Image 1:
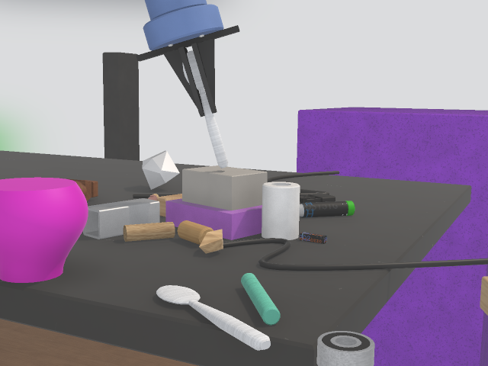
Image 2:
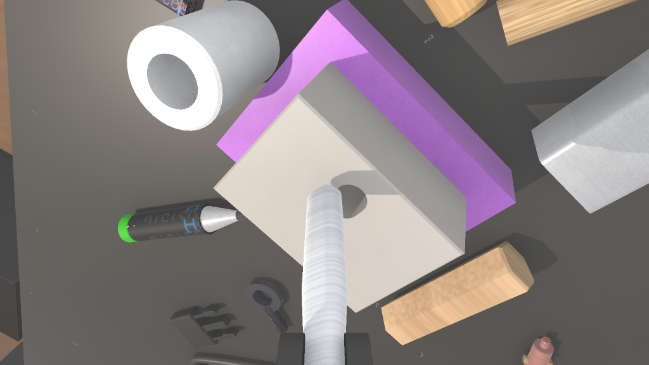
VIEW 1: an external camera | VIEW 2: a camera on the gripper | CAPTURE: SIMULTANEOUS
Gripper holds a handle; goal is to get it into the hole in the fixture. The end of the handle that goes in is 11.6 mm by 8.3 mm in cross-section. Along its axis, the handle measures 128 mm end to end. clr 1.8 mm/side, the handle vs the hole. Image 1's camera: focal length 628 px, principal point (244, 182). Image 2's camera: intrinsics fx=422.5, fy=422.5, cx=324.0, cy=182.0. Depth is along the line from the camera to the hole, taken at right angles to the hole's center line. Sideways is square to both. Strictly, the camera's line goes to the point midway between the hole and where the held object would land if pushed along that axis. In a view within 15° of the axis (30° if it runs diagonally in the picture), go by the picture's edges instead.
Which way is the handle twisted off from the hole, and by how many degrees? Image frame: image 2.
Clockwise, 21°
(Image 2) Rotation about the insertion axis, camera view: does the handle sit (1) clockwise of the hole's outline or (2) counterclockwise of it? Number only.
1
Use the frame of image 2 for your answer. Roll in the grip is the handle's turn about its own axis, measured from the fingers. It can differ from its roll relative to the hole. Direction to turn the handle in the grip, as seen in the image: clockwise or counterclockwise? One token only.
clockwise
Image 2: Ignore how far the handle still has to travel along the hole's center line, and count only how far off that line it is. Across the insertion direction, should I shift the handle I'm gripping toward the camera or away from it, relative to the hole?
I should shift it away from the camera.
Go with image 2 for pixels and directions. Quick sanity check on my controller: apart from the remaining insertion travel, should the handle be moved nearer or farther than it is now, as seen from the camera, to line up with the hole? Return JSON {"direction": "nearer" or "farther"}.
{"direction": "farther"}
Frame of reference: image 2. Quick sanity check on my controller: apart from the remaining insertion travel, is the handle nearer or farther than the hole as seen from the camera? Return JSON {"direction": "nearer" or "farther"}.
{"direction": "nearer"}
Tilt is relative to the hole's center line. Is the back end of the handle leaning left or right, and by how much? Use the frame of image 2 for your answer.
Right, 16°
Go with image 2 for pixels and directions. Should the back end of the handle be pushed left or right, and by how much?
Left, 16°
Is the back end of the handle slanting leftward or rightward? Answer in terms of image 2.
It slants rightward.
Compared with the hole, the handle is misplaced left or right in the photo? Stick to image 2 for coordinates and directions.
Left
